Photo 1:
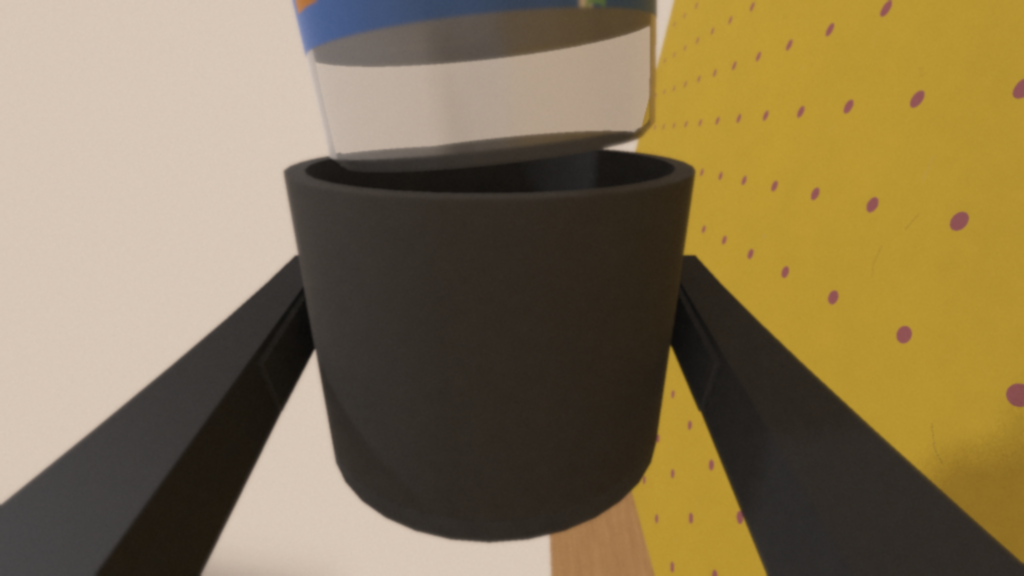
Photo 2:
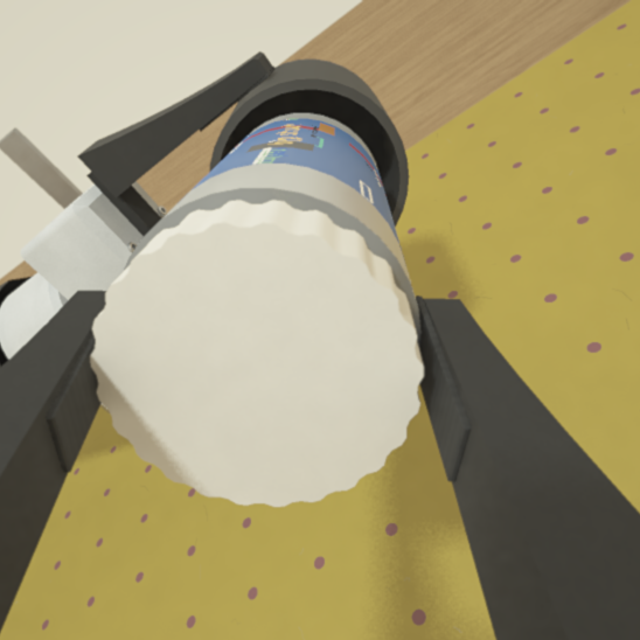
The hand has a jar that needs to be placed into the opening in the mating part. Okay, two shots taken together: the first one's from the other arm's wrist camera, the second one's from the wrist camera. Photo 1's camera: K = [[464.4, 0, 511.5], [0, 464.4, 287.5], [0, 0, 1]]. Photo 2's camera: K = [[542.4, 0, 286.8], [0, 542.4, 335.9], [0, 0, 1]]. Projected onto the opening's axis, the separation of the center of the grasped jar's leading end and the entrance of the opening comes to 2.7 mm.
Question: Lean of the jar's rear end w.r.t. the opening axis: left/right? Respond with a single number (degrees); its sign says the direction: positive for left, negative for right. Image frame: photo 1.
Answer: 6

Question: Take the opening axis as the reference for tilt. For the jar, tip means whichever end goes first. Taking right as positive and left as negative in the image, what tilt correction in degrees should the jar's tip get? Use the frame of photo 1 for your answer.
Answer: -6°

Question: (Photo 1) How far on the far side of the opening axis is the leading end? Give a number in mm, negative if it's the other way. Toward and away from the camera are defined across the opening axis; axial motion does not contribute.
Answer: -3

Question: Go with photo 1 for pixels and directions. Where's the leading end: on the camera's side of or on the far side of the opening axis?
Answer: Camera's side

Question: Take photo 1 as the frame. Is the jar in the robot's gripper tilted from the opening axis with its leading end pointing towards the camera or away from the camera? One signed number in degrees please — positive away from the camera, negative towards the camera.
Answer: -1

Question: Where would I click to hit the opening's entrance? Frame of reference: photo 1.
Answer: (492,161)

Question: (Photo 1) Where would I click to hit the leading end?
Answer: (493,147)

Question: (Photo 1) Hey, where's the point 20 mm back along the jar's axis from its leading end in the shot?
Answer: (479,20)

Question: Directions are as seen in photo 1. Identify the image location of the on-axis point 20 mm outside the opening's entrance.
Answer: (490,40)

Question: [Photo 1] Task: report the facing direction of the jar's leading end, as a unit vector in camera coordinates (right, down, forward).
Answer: [0.10, 0.92, 0.37]

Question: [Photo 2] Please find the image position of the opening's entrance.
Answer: (308,187)

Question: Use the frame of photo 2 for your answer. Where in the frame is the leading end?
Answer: (302,195)

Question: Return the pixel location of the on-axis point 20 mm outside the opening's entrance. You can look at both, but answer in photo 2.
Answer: (308,207)

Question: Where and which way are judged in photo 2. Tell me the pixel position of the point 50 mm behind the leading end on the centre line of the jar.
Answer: (290,240)

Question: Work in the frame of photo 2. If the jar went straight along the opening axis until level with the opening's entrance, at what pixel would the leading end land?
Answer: (302,193)

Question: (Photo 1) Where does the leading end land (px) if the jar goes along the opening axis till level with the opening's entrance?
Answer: (494,163)
